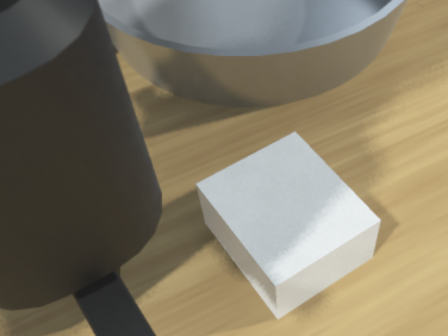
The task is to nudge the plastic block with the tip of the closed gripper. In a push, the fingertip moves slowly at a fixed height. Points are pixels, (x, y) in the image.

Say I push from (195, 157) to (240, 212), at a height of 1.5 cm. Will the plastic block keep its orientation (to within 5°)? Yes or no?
No
